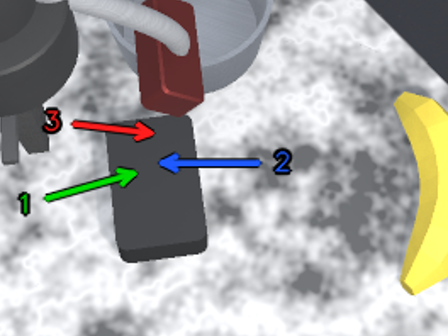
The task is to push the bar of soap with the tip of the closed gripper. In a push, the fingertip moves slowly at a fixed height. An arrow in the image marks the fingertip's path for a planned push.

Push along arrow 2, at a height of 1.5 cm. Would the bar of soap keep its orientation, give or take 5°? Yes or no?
No
